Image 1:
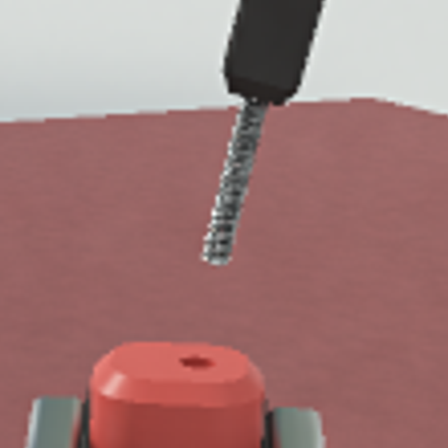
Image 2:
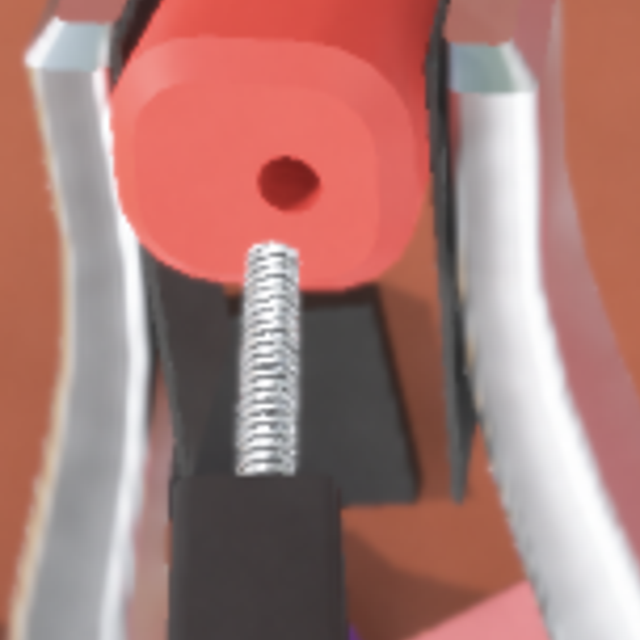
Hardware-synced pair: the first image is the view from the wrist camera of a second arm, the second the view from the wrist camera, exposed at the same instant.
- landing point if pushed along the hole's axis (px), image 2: (312, 156)
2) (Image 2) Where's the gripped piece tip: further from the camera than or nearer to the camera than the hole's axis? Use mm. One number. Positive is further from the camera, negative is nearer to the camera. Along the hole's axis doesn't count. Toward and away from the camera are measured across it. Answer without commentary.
-2.4
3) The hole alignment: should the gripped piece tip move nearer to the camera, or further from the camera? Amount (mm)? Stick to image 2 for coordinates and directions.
further, 2.4 mm
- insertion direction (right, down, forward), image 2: [0.21, -0.43, 0.88]
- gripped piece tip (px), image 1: (215, 260)
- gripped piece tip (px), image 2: (273, 258)
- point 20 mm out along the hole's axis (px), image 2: (210, 386)
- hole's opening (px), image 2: (289, 184)
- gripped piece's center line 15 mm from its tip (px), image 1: (245, 136)
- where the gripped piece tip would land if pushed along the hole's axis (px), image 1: (210, 357)
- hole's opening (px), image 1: (197, 362)
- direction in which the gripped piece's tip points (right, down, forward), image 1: [-0.18, 0.88, 0.45]
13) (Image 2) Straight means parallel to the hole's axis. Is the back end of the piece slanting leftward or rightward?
It slants rightward.
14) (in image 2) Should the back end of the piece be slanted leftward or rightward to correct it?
It should be slanted leftward.
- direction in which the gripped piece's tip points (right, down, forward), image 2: [0.03, -0.65, 0.76]
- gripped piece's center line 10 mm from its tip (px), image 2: (268, 404)
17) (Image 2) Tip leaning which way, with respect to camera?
Toward the camera.
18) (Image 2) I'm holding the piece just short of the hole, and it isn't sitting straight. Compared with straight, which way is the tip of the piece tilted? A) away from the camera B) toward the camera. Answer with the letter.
B
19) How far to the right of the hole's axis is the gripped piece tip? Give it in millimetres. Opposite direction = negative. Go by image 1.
1.4
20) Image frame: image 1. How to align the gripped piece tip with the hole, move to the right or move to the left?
left
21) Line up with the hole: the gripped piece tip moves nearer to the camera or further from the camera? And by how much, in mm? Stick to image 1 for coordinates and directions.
nearer, 2.1 mm
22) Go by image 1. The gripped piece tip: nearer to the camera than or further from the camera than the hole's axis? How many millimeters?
further, 2.1 mm
